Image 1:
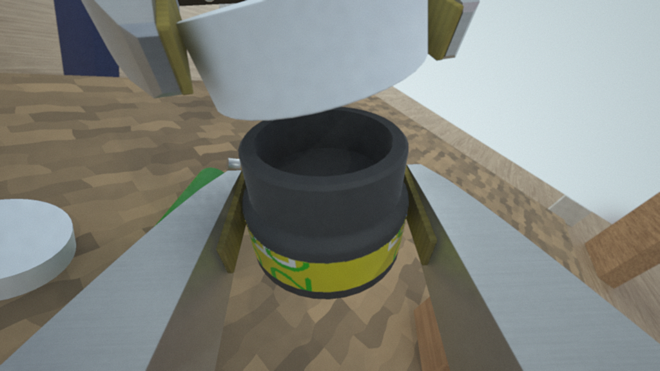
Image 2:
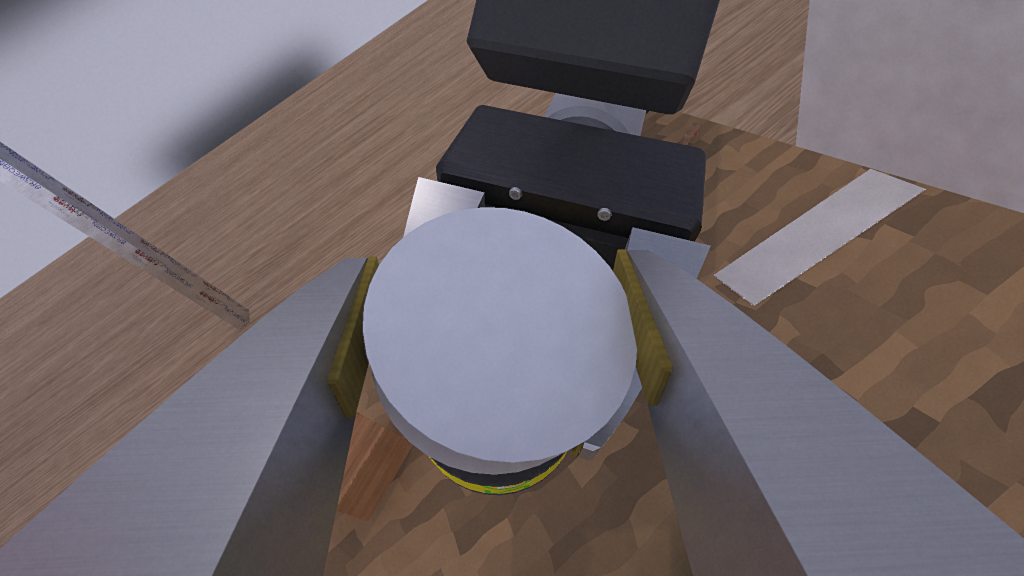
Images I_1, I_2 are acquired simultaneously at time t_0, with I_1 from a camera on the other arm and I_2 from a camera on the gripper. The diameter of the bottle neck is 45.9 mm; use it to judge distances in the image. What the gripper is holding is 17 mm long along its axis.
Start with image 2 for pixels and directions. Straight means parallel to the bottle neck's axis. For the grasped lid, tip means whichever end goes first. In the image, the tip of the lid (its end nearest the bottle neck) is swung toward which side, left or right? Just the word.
left
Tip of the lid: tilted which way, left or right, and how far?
11° to the left
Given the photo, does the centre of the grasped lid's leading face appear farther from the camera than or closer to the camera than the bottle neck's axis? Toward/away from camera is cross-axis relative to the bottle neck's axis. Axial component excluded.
closer
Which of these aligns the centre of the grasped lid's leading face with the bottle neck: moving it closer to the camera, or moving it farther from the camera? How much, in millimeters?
3.2 mm farther
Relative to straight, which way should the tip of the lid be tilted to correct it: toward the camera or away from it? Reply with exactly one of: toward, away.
toward
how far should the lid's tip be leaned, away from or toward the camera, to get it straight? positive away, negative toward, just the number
-4°
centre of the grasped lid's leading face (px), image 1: [317, 71]
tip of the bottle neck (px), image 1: [323, 136]
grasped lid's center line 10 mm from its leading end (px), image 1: [306, 26]
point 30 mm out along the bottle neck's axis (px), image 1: [318, 5]
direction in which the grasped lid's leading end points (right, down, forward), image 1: [0.22, 0.76, 0.61]
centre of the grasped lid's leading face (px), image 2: [493, 348]
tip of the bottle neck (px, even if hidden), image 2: [495, 364]
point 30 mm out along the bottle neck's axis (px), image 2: [491, 303]
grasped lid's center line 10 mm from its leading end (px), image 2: [501, 330]
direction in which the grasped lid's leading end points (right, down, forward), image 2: [-0.20, 0.49, 0.85]
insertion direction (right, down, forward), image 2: [-0.01, 0.55, 0.84]
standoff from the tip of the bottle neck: 16.1 mm
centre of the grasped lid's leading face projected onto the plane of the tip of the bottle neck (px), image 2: [494, 376]
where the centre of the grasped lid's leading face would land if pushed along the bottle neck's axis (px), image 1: [319, 131]
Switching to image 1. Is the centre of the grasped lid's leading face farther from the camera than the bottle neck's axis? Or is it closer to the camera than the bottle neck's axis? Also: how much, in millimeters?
3.1 mm farther
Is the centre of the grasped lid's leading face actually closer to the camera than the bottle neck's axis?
no
